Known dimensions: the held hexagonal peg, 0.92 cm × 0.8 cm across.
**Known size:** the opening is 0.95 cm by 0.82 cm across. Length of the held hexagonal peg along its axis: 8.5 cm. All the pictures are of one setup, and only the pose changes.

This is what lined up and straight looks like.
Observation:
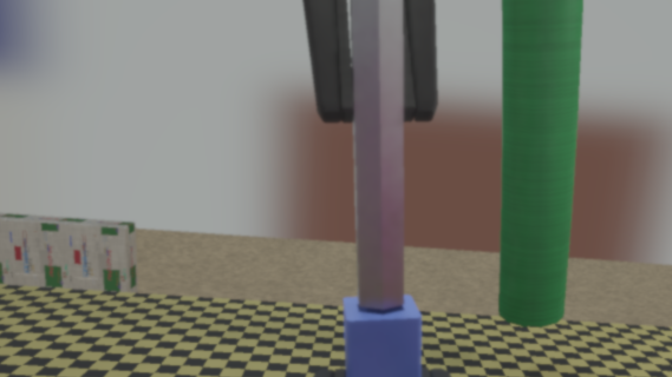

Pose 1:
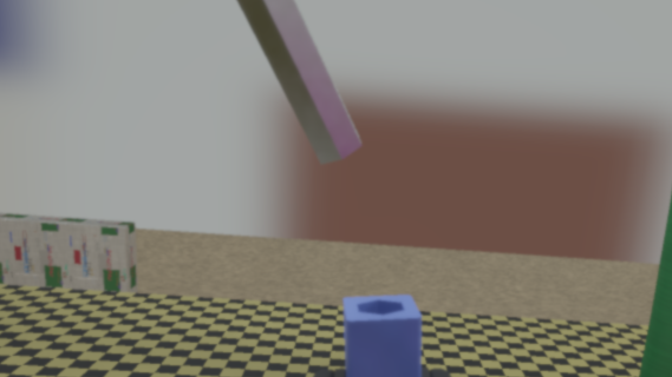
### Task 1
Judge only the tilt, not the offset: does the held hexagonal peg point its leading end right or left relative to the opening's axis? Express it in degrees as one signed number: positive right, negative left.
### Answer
23

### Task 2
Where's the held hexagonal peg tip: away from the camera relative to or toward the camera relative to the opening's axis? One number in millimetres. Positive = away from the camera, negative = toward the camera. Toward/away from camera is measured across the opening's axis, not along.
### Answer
7
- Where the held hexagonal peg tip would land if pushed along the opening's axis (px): [345, 296]
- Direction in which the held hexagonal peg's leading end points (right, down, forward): [0.39, 0.77, 0.51]
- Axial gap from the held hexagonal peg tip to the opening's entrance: 27 mm

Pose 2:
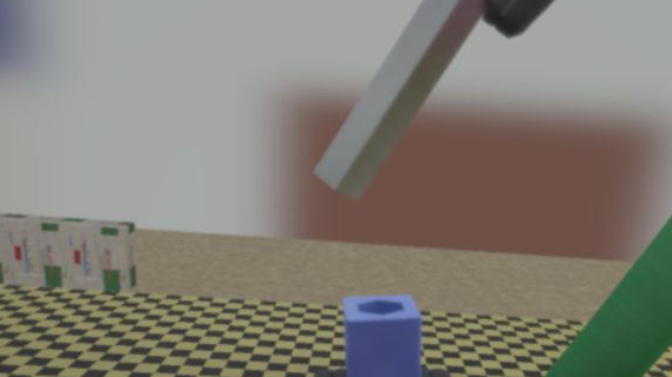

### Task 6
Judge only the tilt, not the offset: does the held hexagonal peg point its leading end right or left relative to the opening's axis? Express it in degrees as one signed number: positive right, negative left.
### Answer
-34

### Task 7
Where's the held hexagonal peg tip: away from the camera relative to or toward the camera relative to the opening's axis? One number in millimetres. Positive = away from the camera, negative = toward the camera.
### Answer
-10
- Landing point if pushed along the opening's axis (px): [341, 326]
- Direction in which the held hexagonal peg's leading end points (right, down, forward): [-0.56, 0.78, 0.27]
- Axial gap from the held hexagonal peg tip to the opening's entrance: 23 mm
